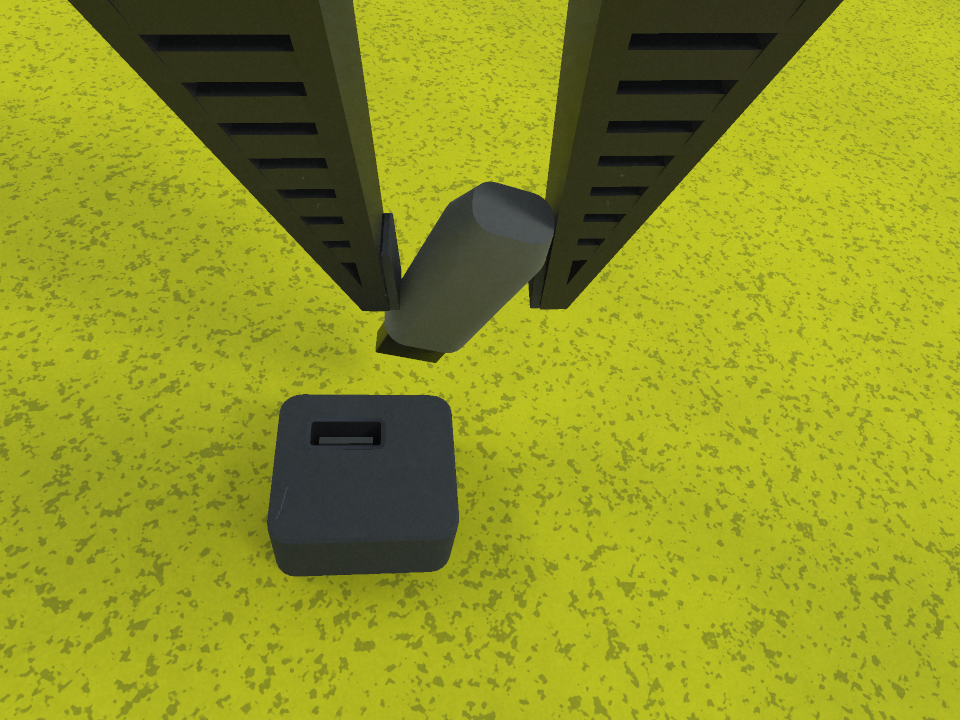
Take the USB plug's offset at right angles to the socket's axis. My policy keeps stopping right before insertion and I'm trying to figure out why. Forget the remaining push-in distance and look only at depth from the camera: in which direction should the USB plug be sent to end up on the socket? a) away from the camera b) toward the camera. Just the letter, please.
b
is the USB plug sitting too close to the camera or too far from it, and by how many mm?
too far from the camera, 14.5 mm
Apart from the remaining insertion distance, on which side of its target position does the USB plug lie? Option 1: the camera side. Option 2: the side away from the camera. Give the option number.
2
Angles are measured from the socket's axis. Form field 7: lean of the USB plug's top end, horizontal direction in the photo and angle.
Right, 13°
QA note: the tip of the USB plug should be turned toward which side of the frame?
Right
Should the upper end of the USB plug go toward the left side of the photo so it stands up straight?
Yes
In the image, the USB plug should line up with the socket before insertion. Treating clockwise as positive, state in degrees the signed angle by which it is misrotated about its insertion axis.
+3°
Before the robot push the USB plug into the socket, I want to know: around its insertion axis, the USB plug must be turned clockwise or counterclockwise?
Counterclockwise
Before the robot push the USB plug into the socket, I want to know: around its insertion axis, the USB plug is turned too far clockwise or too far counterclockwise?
Too far clockwise
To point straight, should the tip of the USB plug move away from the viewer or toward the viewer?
toward
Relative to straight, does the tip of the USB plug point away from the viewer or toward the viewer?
away
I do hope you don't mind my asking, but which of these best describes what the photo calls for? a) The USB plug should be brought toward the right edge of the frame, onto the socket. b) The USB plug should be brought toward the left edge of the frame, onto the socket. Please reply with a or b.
b
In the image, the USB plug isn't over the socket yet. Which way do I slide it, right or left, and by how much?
Left, 10.6 mm
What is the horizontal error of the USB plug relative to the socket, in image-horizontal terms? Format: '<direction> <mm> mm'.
right 10.6 mm
